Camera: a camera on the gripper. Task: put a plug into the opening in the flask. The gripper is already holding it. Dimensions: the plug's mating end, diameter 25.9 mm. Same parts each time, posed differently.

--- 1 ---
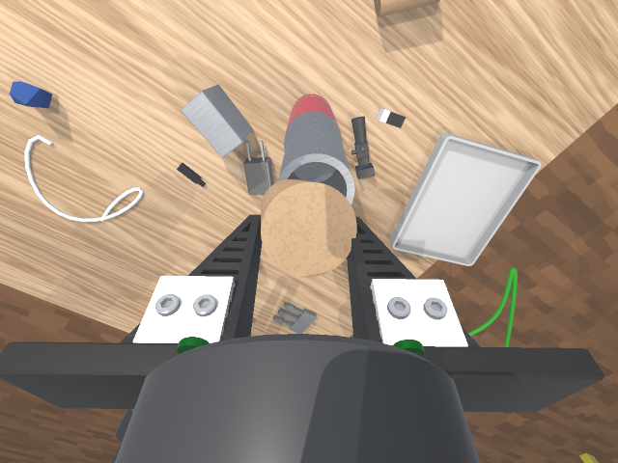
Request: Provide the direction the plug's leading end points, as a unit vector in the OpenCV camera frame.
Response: [-0.19, -0.23, 0.95]

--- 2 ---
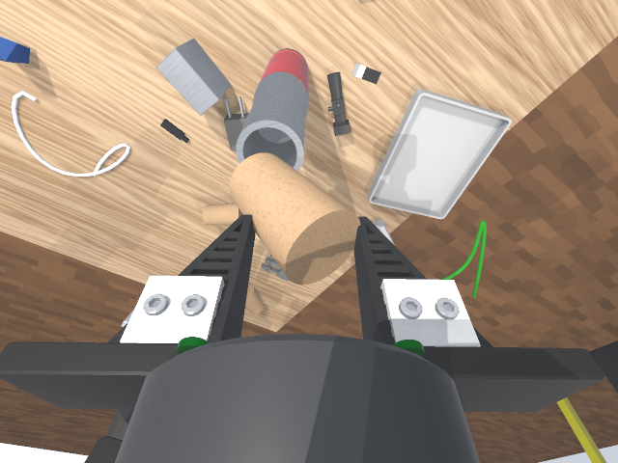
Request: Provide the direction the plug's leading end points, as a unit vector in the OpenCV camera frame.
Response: [-0.56, -0.57, 0.61]

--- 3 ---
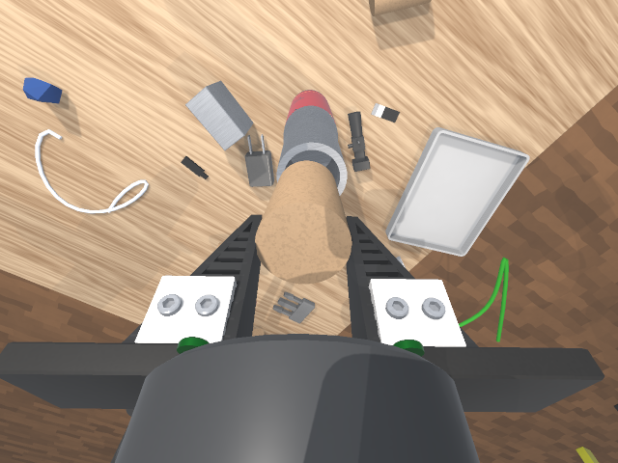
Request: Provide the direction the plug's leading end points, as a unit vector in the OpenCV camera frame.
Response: [0.02, -0.50, 0.87]

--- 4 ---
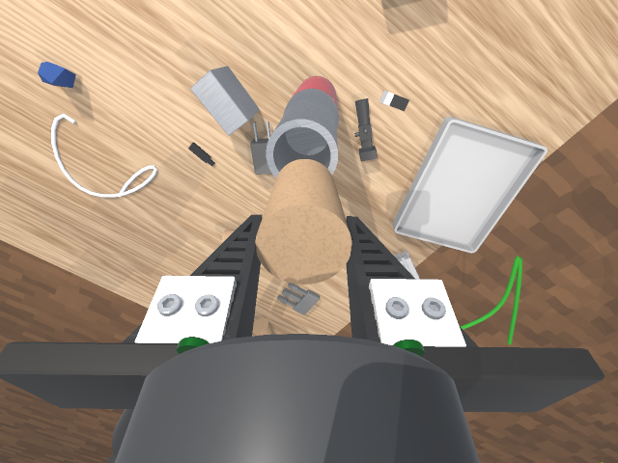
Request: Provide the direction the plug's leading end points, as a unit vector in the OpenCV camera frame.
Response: [0.00, -0.53, 0.85]

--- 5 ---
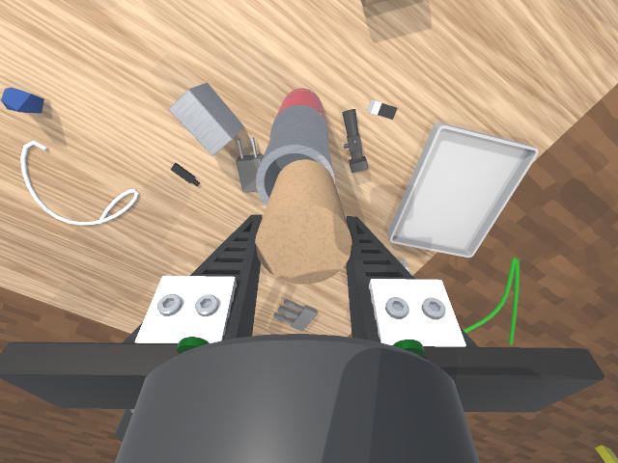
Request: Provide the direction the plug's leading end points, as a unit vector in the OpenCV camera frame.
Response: [0.00, -0.51, 0.86]

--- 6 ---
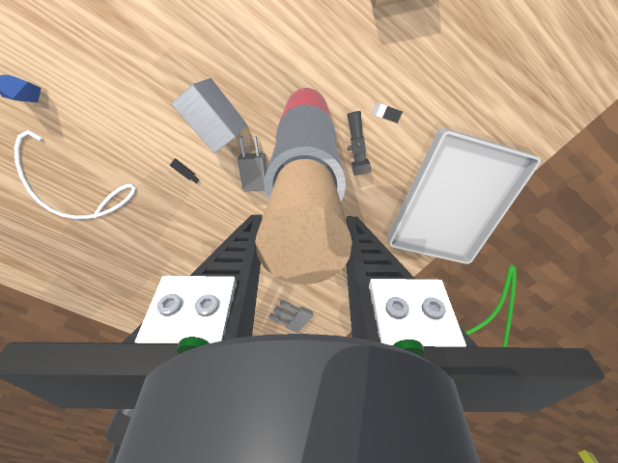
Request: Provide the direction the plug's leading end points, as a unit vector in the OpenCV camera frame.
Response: [0.00, -0.53, 0.85]

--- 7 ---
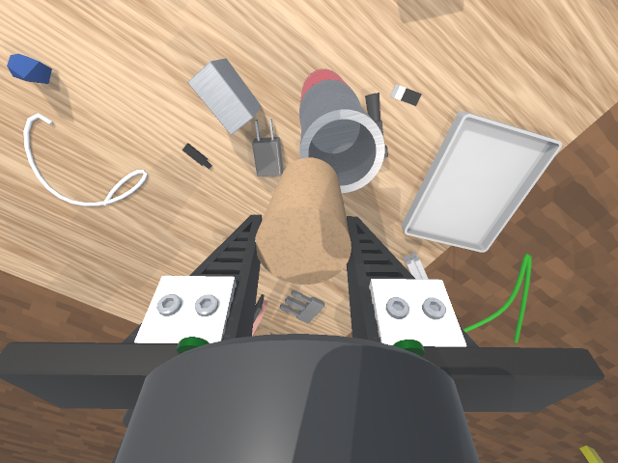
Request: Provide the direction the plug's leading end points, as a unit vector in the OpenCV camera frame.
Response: [0.05, -0.55, 0.84]

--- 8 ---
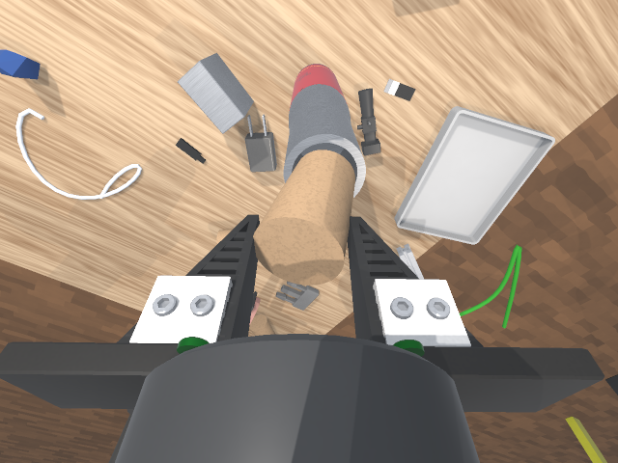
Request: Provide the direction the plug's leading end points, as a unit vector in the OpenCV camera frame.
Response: [0.23, -0.65, 0.73]
